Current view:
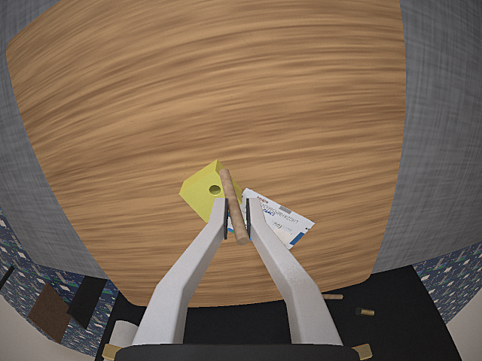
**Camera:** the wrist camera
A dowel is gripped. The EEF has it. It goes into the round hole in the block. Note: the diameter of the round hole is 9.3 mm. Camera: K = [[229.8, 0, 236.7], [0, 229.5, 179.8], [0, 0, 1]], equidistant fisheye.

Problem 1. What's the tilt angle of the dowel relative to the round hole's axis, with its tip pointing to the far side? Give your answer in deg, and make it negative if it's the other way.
-8
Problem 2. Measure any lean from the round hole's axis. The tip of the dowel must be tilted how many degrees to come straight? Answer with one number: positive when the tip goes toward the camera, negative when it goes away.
-8°
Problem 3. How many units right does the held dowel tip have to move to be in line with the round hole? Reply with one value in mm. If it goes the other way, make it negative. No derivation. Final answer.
-5.0
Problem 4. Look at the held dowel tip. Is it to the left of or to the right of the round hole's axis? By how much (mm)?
Right, 5.0 mm
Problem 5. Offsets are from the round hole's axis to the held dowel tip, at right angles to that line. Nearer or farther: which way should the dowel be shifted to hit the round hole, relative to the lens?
Farther
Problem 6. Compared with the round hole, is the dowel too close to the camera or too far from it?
Too close
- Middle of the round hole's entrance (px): [215, 190]
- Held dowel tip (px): [224, 172]
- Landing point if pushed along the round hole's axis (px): [224, 169]
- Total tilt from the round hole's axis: 16 deg
